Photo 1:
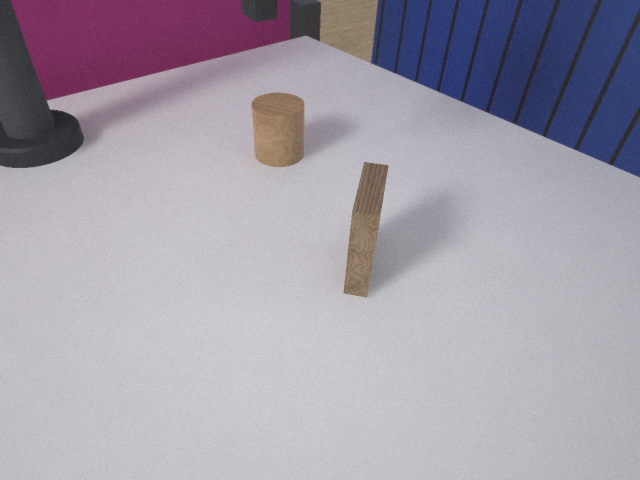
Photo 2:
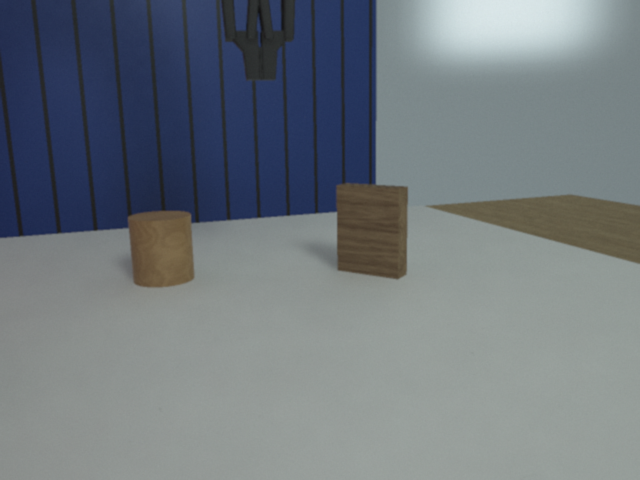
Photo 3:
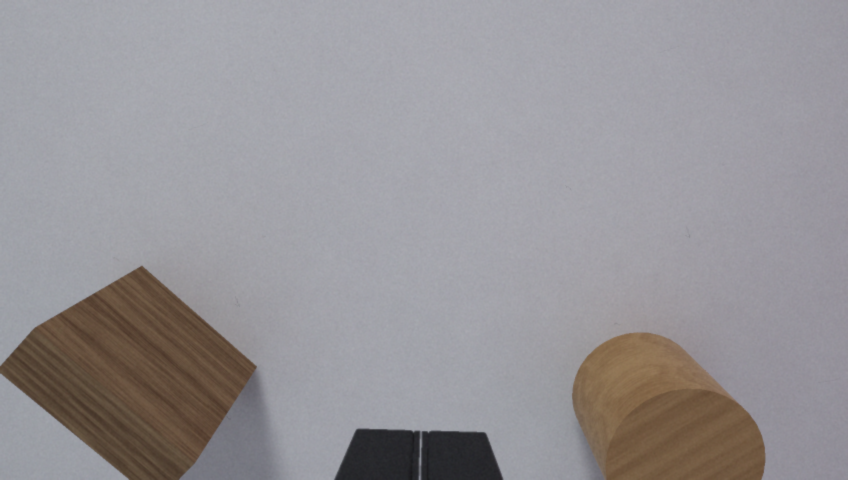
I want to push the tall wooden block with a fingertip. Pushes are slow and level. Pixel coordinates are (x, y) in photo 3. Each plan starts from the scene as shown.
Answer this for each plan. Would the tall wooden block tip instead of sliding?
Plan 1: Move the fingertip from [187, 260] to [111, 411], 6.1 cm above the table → Yes.
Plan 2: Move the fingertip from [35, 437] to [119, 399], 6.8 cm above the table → Yes.
